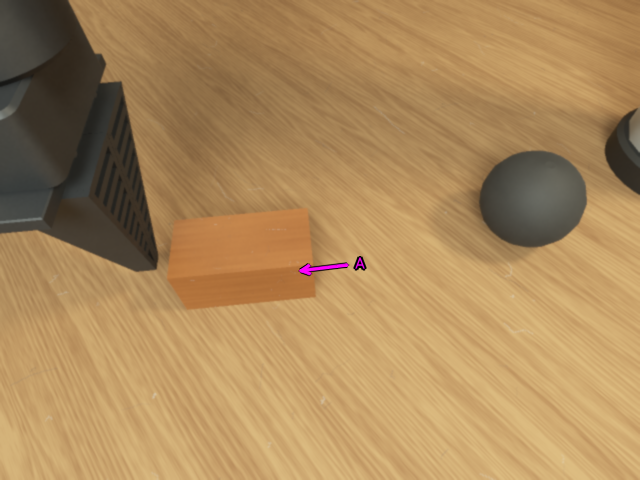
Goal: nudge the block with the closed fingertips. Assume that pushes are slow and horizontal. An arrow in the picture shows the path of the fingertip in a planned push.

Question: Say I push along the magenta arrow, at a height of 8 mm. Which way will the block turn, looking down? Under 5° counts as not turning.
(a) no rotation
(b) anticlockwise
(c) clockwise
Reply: a
